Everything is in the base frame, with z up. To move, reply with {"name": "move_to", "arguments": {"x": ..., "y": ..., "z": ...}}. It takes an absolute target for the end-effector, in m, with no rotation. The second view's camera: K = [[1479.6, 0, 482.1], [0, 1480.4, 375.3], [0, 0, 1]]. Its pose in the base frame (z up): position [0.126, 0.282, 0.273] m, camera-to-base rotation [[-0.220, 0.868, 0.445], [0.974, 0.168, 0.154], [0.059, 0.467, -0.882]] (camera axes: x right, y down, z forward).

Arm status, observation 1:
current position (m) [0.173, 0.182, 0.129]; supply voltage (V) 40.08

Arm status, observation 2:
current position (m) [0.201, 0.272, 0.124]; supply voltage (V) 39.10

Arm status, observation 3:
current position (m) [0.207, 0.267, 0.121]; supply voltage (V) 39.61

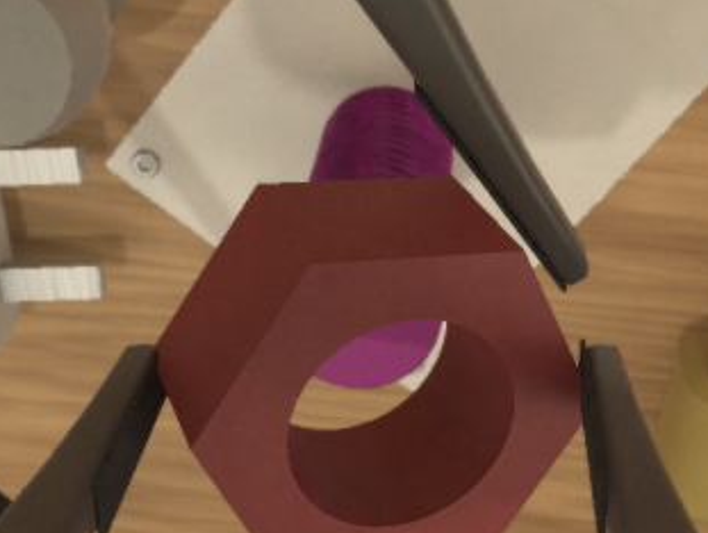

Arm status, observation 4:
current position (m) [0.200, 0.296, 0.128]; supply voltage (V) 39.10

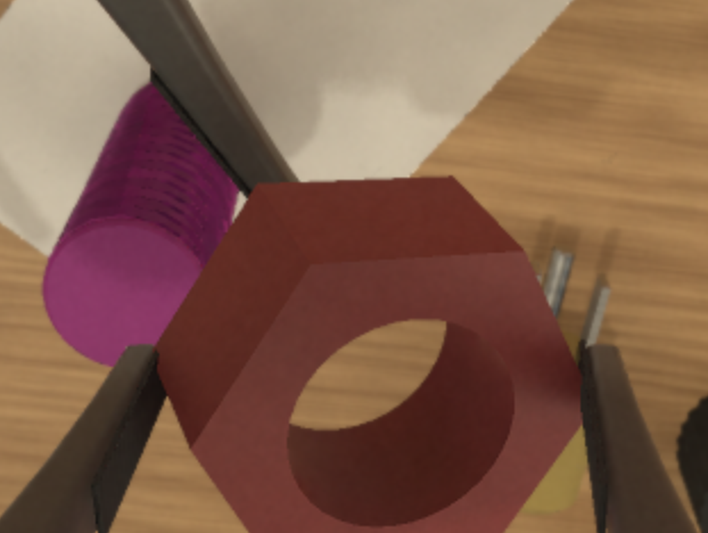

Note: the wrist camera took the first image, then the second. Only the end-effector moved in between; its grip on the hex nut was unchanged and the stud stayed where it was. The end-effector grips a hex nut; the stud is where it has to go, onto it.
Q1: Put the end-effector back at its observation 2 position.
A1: {"name": "move_to", "arguments": {"x": 0.201, "y": 0.272, "z": 0.124}}
